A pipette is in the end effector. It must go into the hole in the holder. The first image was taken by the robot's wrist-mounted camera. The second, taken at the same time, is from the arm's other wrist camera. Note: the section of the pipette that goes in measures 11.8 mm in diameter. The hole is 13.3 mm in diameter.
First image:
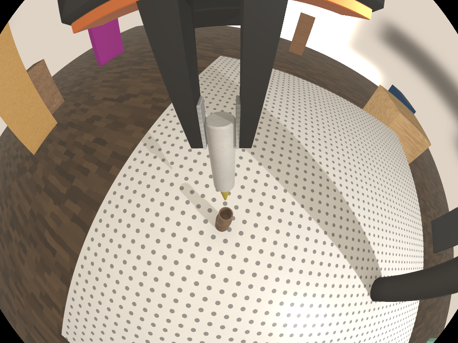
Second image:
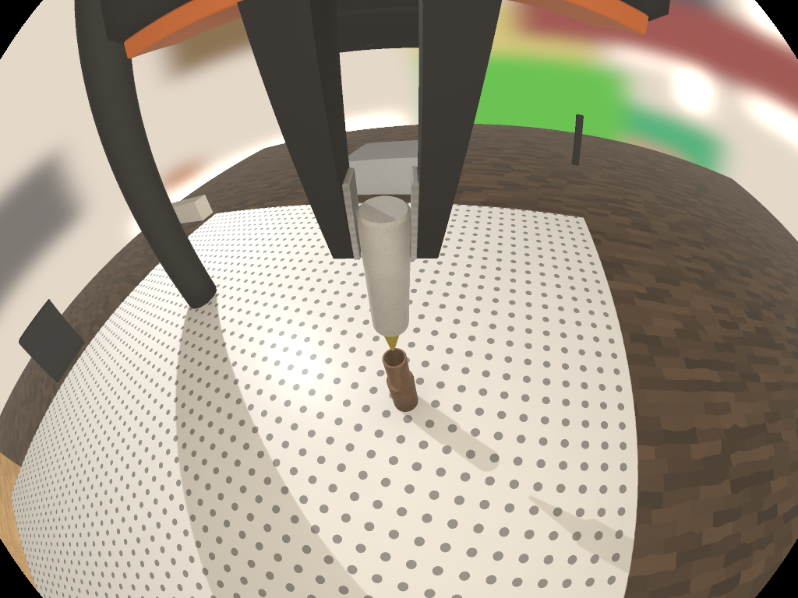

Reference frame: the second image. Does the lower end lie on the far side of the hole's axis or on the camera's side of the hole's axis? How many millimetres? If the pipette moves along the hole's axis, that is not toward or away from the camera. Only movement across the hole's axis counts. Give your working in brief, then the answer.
The second image: lower end at [392, 348], hole at [394, 357]
The first image: lower end at [225, 199], hole at [225, 213]
Let g be the gap along the axis, d the offset away from the second image's camera, and s the offset to the right in the second image
s ≈ 0.4 mm
In the second image it looks 5.0 mm out along the axis: 0.58 g + 0.81 d = 5.0
In the first image it looks 13.3 mm out along the axis: 0.27 g - 0.83 d - 0.49 s = 13.3
Solving: g = 21.5 mm, d = -9.3 mm
Final answer: 9.3 mm to the camera's side

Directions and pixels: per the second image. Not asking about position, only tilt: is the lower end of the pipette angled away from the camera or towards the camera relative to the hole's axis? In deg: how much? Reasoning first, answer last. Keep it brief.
If it were straight, the pipette would be seen about 37° from end-on
It's seen about 28° from end-on
Its top leans 37 - 28 = 9° towards the camera, so its lower end points away from the camera
Final answer: 9 degrees away
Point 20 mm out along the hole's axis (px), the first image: [227, 208]
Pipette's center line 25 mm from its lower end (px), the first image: [224, 185]
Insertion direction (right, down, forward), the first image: [-0.11, 0.49, 0.86]
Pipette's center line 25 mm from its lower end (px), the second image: [390, 324]
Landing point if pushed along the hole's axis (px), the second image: [398, 369]
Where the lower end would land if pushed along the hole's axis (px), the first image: [223, 205]
